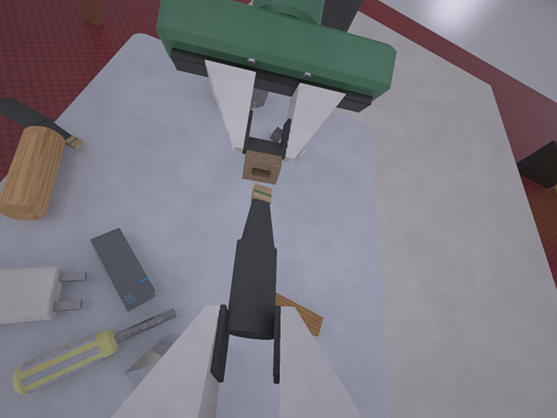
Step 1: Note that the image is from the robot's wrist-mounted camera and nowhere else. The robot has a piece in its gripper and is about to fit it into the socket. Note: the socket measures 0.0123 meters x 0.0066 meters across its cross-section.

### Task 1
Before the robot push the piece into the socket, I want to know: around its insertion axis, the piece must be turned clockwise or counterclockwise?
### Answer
Counterclockwise
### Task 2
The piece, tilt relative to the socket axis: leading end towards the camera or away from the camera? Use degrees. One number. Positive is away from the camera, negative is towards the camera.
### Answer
0.0
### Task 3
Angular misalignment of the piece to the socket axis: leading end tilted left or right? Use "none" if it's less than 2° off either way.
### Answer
none
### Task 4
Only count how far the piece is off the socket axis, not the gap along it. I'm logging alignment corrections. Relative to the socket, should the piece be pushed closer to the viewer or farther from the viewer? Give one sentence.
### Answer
It should be pushed closer to the viewer.
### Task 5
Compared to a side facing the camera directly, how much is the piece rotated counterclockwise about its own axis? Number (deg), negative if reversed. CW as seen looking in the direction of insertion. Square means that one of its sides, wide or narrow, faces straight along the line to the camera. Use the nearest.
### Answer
-20.4
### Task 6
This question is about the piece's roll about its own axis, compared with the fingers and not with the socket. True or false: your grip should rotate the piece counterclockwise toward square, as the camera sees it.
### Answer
True
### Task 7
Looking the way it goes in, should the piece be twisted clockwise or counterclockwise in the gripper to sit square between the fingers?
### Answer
It should be twisted counterclockwise in the gripper.
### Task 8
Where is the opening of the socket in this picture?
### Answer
[261, 173]
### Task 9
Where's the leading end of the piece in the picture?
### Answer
[261, 188]
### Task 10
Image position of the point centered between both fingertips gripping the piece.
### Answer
[252, 312]
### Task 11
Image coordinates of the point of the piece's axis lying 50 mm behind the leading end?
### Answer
[256, 263]
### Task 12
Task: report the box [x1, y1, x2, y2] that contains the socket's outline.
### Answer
[250, 167, 272, 178]
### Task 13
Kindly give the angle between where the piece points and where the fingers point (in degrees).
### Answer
1.9°
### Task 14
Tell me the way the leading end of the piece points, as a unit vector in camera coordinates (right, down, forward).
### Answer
[0.02, -0.78, 0.63]
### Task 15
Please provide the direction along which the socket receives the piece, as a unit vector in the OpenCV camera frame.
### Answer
[0.03, -0.78, 0.63]
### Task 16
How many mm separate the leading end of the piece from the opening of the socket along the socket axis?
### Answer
11.3 mm
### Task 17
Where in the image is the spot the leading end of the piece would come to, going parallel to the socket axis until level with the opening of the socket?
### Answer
[263, 174]
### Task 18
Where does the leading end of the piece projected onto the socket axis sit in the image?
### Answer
[260, 186]
